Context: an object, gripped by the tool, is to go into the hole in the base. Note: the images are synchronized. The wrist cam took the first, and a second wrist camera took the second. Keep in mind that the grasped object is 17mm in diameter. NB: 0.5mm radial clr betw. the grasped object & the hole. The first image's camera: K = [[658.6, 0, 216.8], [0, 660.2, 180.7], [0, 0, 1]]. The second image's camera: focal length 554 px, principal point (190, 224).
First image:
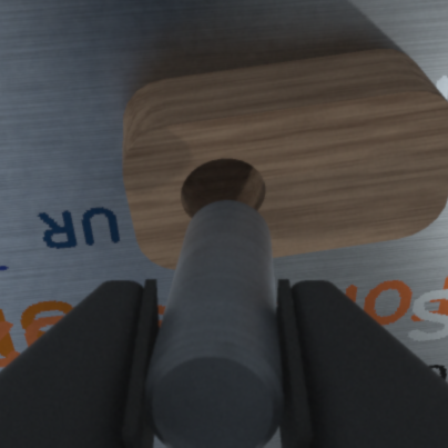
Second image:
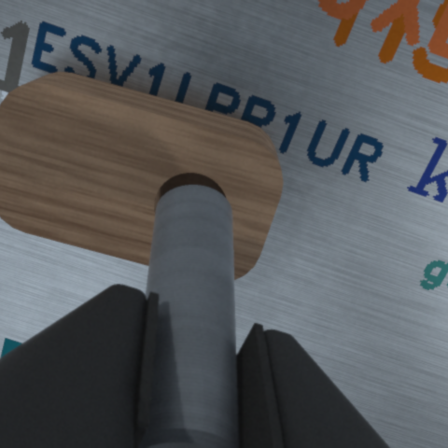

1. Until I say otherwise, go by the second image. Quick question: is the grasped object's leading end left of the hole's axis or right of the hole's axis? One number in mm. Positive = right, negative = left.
+0.8

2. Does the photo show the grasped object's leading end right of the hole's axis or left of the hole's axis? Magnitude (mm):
0.8 mm right

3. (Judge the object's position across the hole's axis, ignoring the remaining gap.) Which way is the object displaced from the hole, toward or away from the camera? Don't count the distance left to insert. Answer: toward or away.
toward

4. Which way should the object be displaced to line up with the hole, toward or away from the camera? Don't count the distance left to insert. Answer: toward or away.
away

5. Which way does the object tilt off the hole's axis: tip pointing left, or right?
left

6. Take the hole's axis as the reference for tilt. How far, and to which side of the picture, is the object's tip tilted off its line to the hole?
5° to the left

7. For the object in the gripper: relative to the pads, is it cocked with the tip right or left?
left

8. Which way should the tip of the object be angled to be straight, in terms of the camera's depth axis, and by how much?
Away from the camera, 21°
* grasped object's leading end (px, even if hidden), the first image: (228, 238)
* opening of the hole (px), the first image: (223, 194)
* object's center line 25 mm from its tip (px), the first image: (223, 293)
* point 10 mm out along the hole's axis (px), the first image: (229, 224)
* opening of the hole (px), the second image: (190, 208)
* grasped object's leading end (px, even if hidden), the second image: (194, 210)
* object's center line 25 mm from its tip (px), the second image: (189, 298)
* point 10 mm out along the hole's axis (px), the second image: (187, 223)
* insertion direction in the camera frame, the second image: [0.07, -0.38, 0.92]
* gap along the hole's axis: 10.1 mm
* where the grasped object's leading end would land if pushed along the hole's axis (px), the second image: (196, 195)
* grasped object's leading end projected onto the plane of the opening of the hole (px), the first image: (222, 208)
